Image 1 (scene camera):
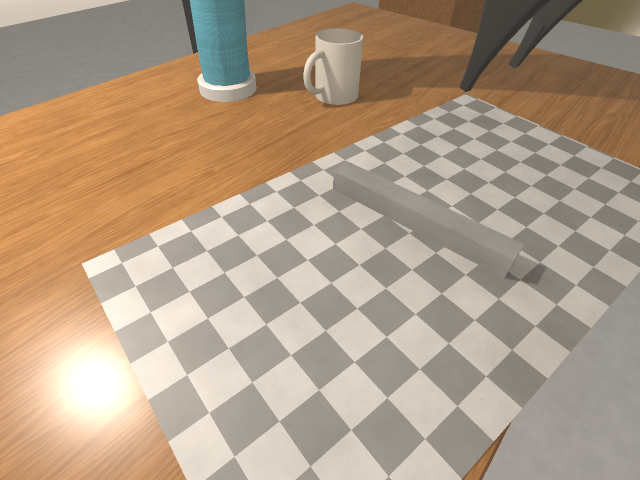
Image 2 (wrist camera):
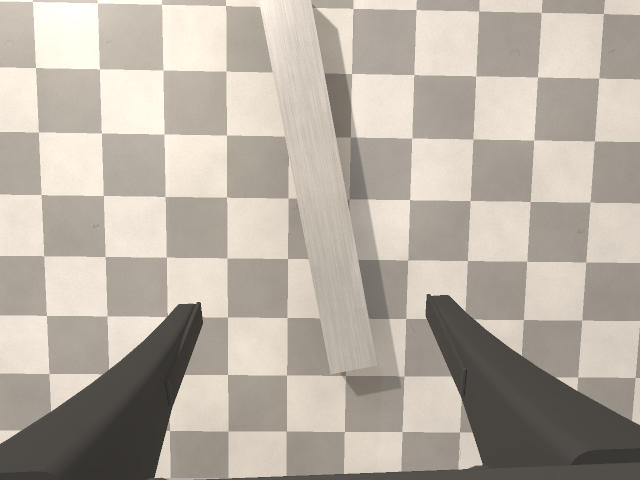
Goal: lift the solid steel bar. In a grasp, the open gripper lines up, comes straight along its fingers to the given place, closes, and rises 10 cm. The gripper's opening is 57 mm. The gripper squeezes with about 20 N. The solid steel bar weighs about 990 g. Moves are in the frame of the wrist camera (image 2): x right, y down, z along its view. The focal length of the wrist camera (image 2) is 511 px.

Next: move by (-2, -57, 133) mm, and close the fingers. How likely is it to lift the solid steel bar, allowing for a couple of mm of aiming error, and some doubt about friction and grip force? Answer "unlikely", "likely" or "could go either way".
could go either way

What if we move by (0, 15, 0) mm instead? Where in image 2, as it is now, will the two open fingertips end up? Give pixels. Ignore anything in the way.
(202, 372) and (425, 364)

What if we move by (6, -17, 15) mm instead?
(235, 246) and (436, 239)

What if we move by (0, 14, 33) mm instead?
(225, 342) and (404, 336)

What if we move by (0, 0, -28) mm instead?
(170, 332) and (454, 322)

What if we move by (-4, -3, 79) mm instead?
(238, 278) and (377, 273)

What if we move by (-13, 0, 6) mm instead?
(160, 310) and (374, 303)

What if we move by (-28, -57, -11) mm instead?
(68, 72) and (314, 66)

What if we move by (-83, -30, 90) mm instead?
(57, 213) and (189, 209)
